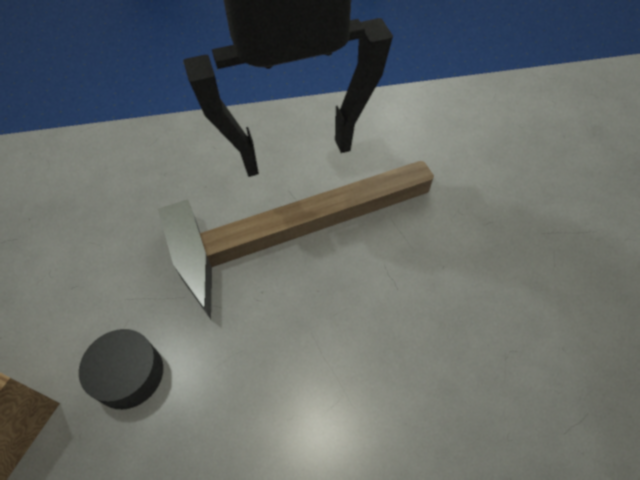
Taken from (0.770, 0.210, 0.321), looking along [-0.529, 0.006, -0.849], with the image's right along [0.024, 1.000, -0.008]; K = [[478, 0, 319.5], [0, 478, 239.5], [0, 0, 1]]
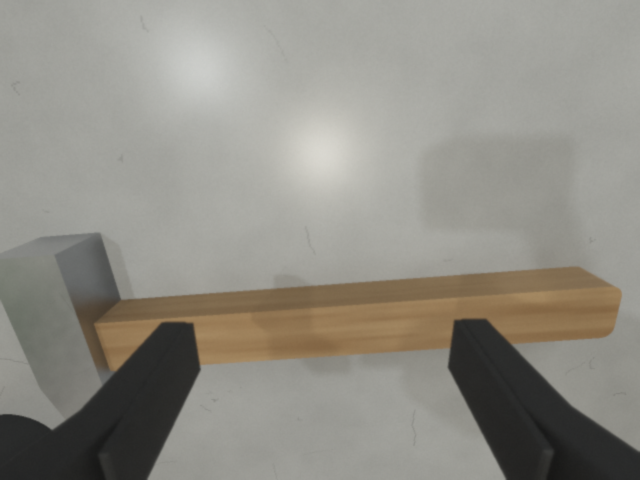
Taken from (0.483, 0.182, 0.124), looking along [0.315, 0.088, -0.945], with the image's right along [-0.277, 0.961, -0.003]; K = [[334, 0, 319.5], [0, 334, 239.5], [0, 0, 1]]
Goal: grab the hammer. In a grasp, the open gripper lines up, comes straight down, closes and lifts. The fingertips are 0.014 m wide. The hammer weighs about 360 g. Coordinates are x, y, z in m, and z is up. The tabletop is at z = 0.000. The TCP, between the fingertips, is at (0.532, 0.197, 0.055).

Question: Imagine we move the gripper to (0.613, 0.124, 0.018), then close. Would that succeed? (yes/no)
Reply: yes

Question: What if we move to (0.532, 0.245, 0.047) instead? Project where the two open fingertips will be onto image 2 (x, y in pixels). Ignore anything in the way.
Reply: (378, 370) and (601, 368)

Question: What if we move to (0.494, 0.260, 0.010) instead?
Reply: (436, 222) and (613, 220)

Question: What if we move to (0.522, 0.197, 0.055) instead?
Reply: (205, 310) and (467, 307)

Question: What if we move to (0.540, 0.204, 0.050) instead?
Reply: (227, 363) and (458, 361)

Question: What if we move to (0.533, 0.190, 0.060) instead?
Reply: (161, 354) and (430, 352)

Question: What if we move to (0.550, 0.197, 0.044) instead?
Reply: (200, 374) and (411, 372)
